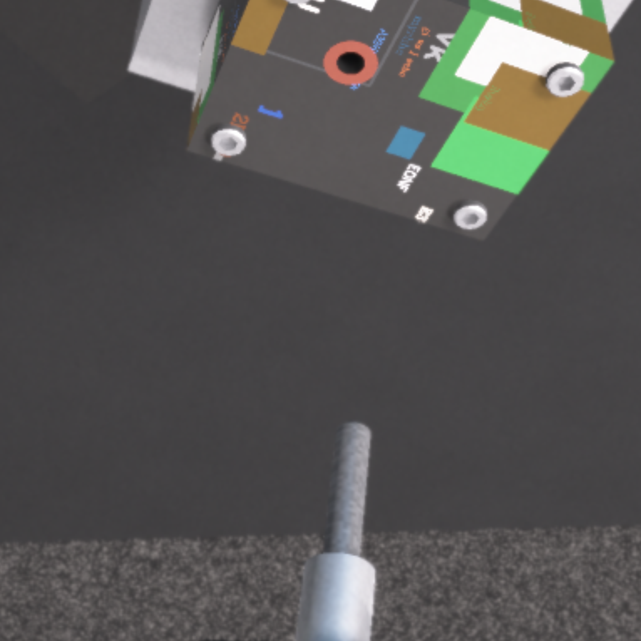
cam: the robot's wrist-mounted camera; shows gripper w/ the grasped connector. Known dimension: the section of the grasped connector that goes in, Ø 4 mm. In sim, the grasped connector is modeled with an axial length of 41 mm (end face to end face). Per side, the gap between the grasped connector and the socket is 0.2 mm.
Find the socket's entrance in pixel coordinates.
[350, 63]

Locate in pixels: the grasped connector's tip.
[353, 428]

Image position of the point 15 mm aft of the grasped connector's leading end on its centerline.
[342, 544]

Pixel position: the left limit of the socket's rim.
[336, 62]

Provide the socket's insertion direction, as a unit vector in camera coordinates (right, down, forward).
[0.02, -0.77, 0.64]

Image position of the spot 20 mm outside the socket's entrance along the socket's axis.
[349, 152]

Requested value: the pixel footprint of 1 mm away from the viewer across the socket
5.3

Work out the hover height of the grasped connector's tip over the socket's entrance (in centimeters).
6.93

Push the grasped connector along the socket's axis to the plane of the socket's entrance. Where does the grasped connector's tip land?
[357, 49]

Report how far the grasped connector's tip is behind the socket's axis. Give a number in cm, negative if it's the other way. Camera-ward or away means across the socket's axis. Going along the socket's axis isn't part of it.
-0.25

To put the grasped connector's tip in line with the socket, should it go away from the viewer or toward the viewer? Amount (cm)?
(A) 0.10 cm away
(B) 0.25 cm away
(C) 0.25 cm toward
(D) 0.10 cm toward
B

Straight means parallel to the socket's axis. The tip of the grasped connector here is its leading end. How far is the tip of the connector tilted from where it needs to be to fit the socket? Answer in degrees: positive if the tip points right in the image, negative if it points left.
+4°

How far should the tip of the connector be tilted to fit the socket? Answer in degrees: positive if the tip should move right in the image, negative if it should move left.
-4°

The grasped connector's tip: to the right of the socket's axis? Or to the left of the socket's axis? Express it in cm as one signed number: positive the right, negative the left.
0.10

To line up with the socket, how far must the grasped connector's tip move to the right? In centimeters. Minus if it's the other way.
-0.10
